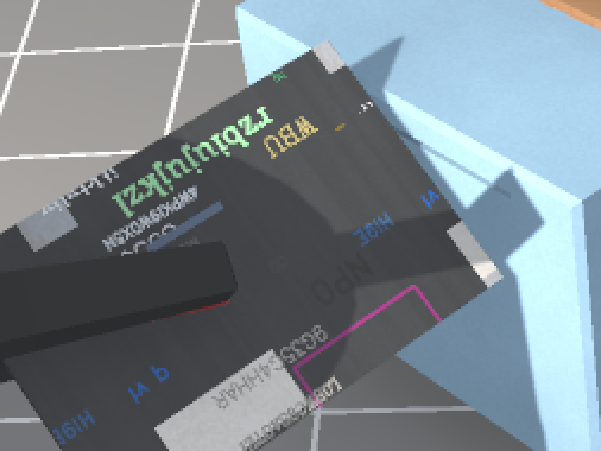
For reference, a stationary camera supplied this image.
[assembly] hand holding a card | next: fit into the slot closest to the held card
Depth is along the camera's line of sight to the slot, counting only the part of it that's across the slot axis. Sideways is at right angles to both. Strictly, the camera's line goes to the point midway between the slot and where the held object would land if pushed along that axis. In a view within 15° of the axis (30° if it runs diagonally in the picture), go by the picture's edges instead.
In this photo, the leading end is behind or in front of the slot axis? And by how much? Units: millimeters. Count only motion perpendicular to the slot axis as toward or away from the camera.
3 mm in front
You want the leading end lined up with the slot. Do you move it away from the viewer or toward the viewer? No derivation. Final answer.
Away
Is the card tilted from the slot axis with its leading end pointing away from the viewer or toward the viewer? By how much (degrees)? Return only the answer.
0°
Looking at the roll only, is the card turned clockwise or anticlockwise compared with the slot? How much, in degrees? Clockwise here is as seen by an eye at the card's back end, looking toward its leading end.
38° clockwise
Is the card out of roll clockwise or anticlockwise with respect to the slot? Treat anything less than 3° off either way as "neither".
Clockwise
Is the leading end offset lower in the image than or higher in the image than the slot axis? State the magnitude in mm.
4 mm lower
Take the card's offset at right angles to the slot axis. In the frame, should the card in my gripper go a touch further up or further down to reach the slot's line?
up
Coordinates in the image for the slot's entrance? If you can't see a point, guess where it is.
[405, 135]
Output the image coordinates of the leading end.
[413, 157]
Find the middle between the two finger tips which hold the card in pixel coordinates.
[220, 280]
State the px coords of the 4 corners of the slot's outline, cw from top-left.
[313, 79], [506, 190], [506, 196], [314, 85]
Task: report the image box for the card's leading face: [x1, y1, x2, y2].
[330, 45, 499, 272]
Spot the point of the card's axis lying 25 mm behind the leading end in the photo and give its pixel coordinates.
[311, 223]
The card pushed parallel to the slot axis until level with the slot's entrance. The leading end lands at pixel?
[425, 149]
